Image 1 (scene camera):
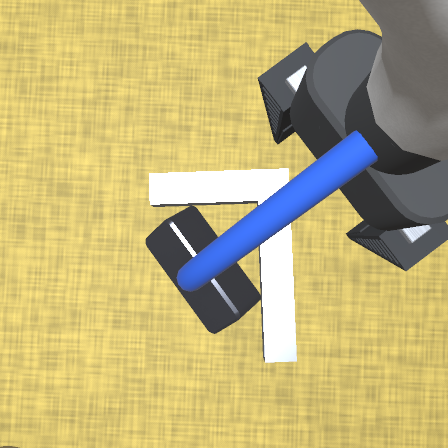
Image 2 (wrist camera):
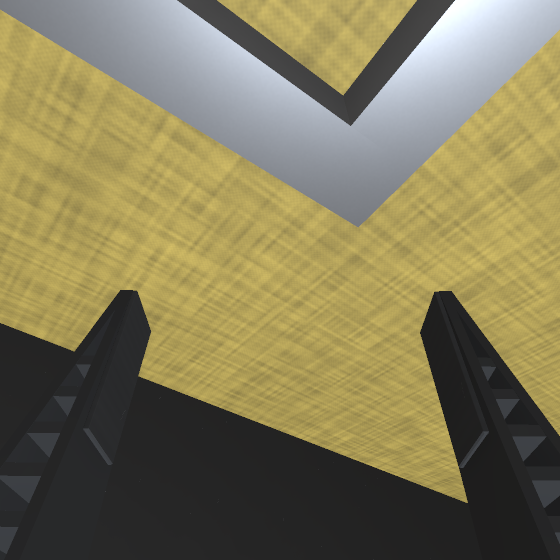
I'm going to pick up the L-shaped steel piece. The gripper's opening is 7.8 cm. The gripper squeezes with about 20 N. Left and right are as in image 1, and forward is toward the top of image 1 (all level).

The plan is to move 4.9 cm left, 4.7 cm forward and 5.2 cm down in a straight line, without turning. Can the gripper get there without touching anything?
No.
